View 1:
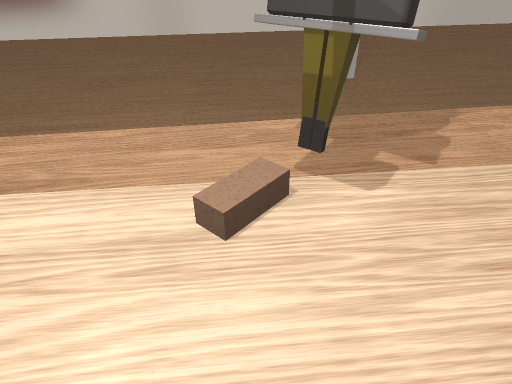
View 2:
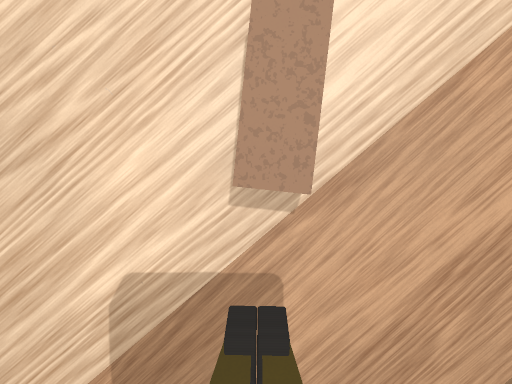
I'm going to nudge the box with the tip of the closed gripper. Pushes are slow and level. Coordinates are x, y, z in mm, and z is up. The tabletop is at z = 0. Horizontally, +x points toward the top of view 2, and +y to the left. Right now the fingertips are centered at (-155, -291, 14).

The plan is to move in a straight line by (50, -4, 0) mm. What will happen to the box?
It slides along with almost no turn.
